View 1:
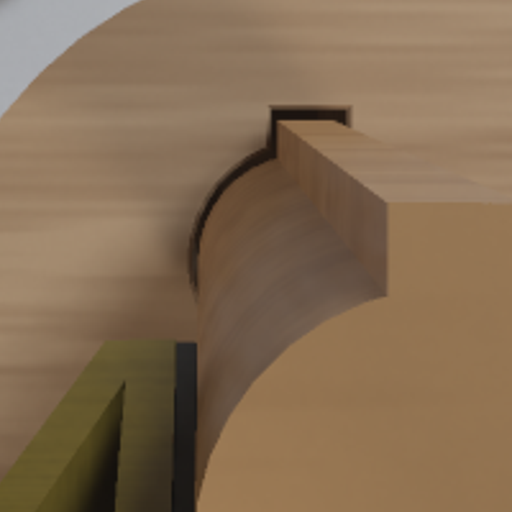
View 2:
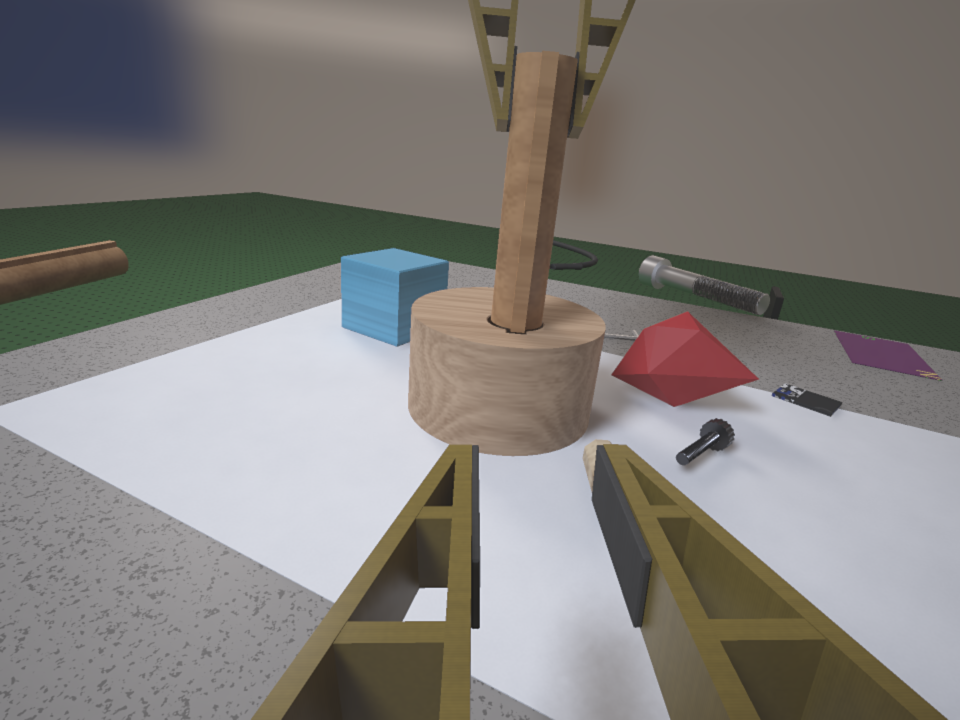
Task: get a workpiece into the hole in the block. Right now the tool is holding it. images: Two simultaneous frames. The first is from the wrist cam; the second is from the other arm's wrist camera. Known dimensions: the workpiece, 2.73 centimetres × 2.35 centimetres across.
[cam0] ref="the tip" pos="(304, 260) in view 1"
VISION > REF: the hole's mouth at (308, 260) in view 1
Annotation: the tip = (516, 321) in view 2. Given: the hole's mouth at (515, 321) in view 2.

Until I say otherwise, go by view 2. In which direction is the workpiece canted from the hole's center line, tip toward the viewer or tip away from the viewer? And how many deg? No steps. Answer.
0°
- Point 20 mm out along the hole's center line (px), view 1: (322, 284)
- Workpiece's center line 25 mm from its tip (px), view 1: (321, 292)
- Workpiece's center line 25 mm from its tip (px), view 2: (522, 267)
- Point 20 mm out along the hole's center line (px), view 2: (520, 279)
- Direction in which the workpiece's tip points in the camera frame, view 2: [-0.09, 0.92, 0.37]
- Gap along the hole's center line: 0.2 mm
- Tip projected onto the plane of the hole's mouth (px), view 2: (516, 321)
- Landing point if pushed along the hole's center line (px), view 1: (304, 260)
